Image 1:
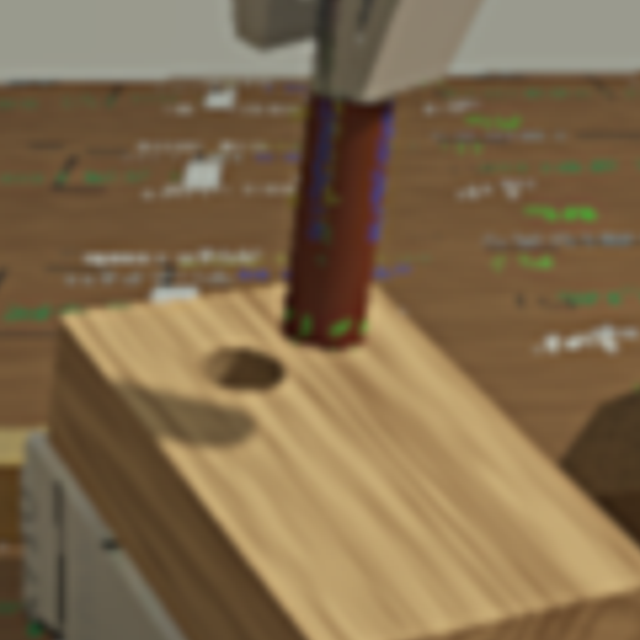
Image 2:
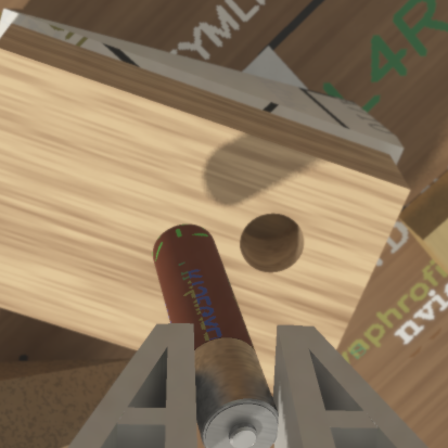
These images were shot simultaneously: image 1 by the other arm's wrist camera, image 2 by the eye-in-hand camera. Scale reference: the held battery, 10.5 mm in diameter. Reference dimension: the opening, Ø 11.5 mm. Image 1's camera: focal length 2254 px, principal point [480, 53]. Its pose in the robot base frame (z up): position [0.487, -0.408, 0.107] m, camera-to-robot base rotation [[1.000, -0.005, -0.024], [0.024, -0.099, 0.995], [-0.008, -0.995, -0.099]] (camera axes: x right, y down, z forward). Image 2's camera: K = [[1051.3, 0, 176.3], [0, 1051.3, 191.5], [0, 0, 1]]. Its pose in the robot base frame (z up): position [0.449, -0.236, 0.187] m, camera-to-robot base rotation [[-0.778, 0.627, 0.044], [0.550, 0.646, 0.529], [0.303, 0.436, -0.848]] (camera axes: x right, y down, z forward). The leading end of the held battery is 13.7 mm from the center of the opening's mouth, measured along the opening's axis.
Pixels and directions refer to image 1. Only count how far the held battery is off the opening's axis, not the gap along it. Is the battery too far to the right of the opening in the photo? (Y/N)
Y
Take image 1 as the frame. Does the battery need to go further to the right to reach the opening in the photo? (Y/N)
N
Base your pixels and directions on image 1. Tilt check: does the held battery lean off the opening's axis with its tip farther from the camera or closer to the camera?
closer
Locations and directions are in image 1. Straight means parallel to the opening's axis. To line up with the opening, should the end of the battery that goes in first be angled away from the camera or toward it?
away
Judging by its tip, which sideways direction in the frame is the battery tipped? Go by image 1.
Right
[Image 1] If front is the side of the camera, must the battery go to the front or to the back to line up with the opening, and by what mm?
To the back, 14 mm.
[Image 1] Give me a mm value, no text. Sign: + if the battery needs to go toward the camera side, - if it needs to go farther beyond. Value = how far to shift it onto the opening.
-14
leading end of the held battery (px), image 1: [321, 339]
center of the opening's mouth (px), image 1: [242, 369]
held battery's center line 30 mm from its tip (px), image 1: [351, 99]
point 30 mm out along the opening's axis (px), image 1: [274, 161]
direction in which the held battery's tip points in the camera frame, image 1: [-0.13, 0.98, 0.15]
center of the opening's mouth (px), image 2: [271, 243]
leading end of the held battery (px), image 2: [183, 250]
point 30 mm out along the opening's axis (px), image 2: [288, 322]
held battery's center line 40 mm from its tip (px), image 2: [235, 411]
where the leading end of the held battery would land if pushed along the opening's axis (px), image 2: [183, 218]
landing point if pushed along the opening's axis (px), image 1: [306, 435]
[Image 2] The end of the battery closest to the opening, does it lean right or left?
It leans left.
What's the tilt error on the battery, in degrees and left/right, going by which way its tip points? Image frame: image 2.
9° left
